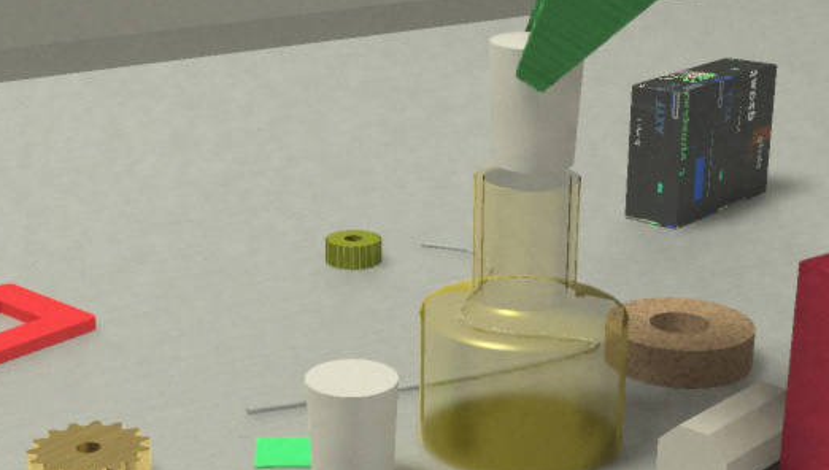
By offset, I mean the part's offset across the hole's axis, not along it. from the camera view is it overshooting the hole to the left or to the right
to the right
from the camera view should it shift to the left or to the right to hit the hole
to the left
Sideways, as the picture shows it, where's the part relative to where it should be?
Too far right
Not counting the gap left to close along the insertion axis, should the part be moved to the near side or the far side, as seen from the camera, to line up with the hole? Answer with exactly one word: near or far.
far
